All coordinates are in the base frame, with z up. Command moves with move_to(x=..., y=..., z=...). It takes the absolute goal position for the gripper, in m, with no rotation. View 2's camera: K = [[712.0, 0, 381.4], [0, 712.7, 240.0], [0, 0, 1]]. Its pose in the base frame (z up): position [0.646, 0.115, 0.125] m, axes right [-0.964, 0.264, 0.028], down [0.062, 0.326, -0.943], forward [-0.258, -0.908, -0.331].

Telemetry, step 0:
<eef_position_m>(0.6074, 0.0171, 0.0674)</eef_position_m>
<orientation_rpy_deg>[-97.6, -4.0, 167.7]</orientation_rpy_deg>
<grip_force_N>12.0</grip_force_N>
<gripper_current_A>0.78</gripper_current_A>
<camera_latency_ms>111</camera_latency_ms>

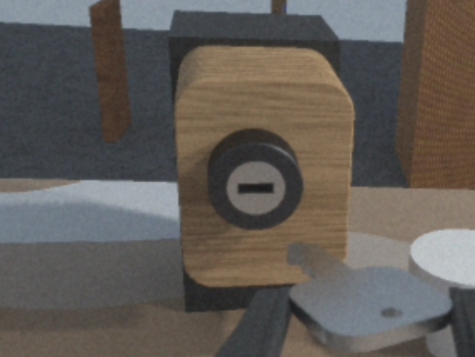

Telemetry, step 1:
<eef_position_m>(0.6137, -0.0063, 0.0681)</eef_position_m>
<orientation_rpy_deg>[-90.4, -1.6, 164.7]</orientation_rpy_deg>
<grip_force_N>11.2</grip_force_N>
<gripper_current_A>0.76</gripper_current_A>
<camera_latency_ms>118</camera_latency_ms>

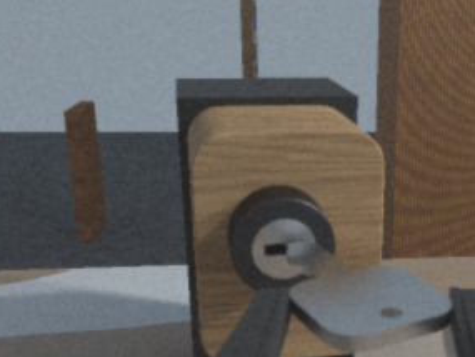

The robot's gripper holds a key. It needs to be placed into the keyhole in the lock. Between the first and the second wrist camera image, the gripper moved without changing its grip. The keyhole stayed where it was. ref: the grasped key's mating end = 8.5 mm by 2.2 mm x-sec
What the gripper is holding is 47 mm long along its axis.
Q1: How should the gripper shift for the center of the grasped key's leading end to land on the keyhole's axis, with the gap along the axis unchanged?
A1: move_to(x=0.6153, y=-0.0063, z=0.0668)
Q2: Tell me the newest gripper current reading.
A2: 0.76 A
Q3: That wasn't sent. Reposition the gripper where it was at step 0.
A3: move_to(x=0.6074, y=0.0171, z=0.0674)
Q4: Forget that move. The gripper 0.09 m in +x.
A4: move_to(x=0.7037, y=-0.0063, z=0.0681)
